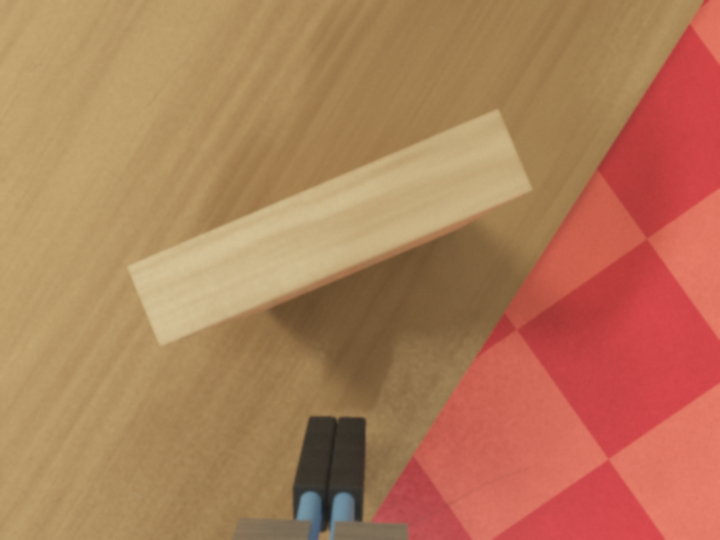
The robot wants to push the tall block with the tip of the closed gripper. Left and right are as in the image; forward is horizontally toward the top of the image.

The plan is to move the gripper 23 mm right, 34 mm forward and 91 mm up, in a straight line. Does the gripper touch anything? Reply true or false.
false

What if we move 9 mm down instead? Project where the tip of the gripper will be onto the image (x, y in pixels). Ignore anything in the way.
(339, 427)

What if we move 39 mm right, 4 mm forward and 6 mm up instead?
(488, 428)
